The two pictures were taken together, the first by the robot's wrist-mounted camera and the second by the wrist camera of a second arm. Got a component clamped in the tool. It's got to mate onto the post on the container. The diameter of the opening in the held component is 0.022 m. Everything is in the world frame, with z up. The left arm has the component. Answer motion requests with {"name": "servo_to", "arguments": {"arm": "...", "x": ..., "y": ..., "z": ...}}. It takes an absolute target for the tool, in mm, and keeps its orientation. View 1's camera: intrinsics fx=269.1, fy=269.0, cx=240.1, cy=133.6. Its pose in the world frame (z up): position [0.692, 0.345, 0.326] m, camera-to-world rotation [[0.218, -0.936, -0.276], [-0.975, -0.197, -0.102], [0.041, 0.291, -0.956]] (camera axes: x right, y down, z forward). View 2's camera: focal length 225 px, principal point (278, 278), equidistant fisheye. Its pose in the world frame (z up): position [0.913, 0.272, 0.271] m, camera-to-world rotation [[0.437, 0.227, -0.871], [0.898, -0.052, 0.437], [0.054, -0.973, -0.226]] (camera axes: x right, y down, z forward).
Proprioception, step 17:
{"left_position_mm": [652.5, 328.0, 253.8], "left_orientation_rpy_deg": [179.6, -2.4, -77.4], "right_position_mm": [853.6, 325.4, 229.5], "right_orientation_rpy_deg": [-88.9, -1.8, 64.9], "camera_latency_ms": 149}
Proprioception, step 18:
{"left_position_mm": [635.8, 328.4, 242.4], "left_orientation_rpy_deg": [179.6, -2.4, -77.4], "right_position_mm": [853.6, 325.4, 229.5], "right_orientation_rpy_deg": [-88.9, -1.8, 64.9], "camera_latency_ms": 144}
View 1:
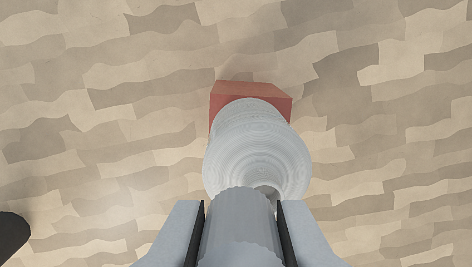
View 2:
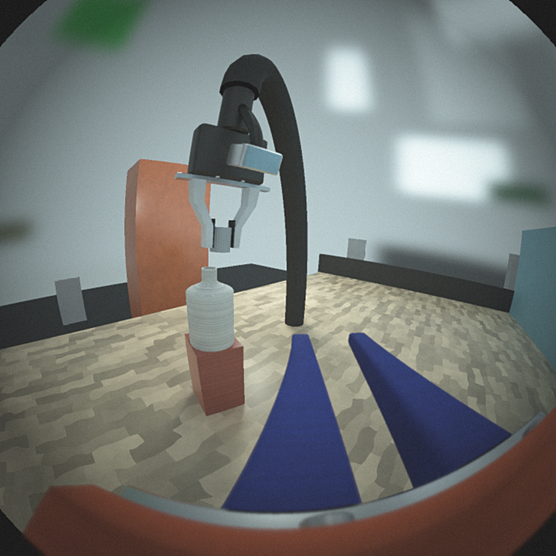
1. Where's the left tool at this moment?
[635.8, 328.4, 242.4]
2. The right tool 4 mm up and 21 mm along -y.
{"name": "servo_to", "arguments": {"arm": "right", "x": 853.6, "y": 304.4, "z": 233.5}}
